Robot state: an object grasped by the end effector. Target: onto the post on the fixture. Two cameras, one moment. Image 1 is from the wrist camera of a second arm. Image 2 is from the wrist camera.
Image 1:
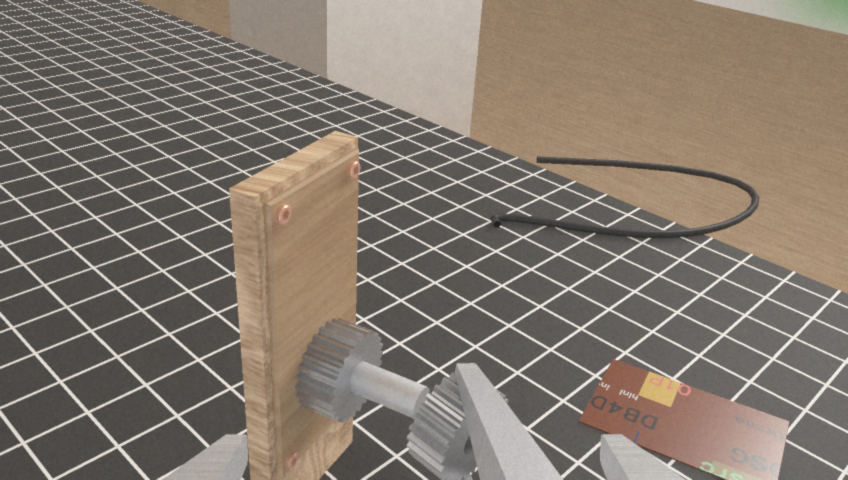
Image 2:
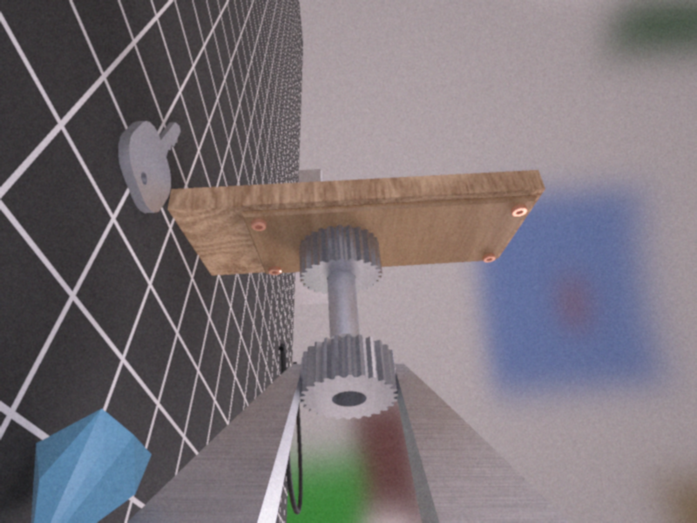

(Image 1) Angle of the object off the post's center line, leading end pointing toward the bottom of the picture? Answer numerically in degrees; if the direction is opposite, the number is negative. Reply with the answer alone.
-12.0

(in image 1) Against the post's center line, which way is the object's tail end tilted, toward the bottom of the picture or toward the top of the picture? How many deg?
12.0° down

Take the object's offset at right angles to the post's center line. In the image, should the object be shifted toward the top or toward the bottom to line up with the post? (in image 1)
Toward the top

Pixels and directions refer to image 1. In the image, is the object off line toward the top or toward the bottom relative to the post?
Toward the bottom

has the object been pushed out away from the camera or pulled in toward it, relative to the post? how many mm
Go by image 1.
pulled in toward the camera, 1.3 mm

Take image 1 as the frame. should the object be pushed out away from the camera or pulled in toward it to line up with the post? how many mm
pushed out away from the camera, 1.3 mm

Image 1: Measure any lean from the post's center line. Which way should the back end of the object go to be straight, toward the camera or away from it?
Away from the camera, by 10.0°.

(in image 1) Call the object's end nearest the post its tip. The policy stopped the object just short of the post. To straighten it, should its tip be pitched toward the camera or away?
Its tip should be pitched toward the camera.

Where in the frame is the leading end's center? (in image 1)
[442, 414]

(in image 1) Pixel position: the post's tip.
[421, 403]

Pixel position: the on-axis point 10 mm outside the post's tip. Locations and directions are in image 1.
[447, 413]

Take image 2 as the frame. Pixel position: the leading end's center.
[347, 359]

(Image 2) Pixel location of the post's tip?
[345, 338]

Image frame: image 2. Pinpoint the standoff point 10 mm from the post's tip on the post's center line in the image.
[346, 363]

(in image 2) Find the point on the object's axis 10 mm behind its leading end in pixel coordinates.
[348, 384]

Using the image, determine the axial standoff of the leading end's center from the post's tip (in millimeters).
8.9

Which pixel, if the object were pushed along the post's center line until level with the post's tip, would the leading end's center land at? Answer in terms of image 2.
[346, 337]

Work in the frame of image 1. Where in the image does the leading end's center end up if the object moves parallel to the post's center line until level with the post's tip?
[419, 404]
